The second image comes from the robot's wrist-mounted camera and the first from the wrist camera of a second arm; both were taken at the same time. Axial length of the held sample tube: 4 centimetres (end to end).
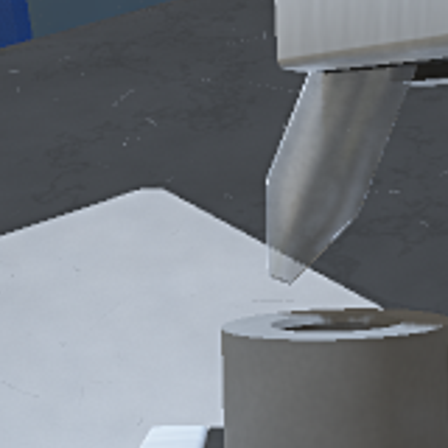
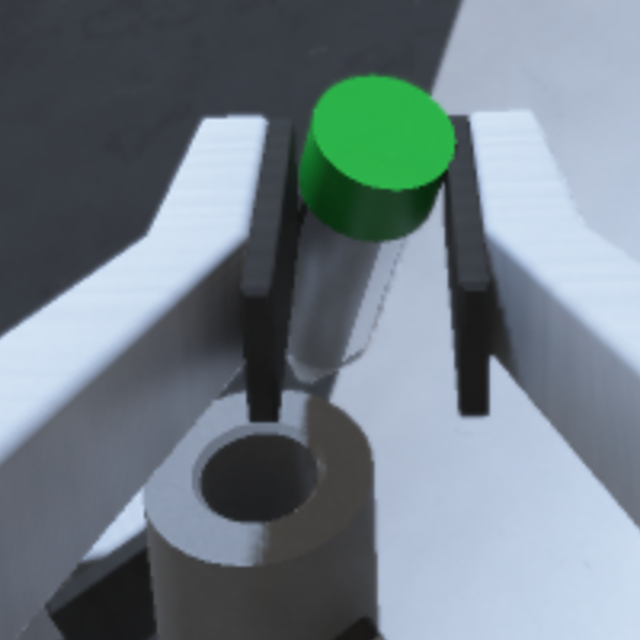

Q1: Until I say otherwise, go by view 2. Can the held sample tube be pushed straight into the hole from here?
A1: Not yet. Tilt the held sample tube's back end 11° to the left and 20° away from the viewer, pivoting on its tip. Shift the held sample tube 6 mm to the left and 9 mm toward the viewer. Then push it straight in.

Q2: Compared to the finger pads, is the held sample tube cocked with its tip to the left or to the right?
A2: left
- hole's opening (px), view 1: (337, 322)
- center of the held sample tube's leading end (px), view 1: (279, 279)
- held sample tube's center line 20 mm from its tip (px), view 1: (347, 108)
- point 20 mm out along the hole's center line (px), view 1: (332, 124)
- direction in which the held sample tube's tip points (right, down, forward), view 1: [-0.37, 0.93, -0.03]
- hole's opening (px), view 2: (258, 470)
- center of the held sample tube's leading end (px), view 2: (306, 371)
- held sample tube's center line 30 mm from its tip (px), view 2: (362, 198)
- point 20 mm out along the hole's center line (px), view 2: (247, 305)
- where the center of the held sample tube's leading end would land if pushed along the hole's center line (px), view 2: (308, 399)
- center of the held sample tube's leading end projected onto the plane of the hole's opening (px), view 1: (280, 313)
